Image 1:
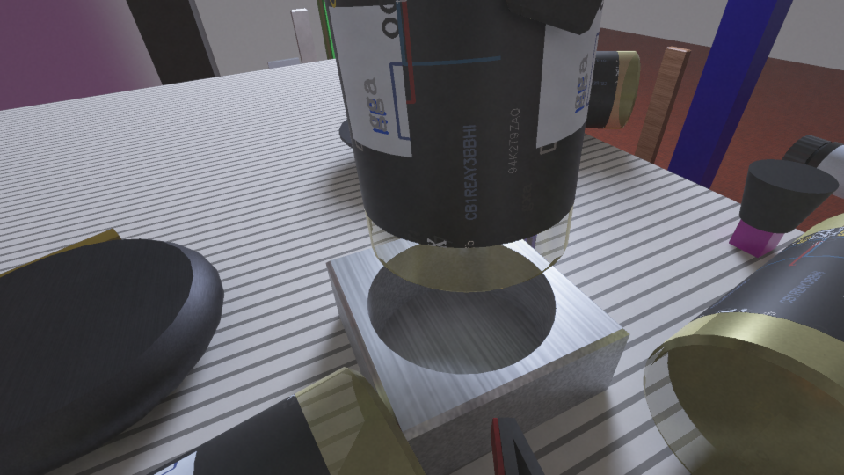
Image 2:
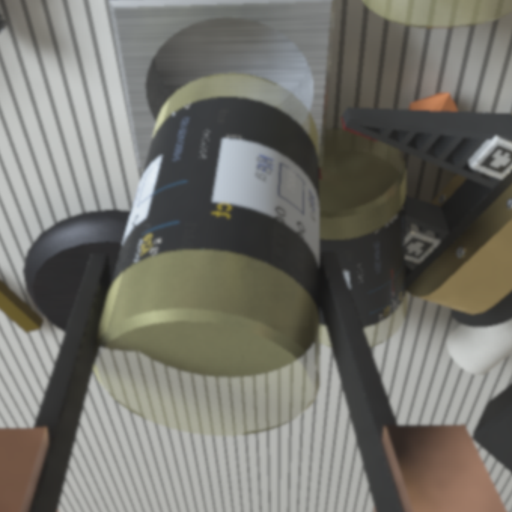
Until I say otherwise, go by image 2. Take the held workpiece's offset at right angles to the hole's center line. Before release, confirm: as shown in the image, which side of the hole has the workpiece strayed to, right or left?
Right
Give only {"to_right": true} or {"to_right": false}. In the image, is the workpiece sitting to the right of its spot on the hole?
{"to_right": true}
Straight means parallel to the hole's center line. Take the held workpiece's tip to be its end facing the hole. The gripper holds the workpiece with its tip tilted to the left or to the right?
The tip is tilted to the right.
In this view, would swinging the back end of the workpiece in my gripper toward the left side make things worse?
Yes
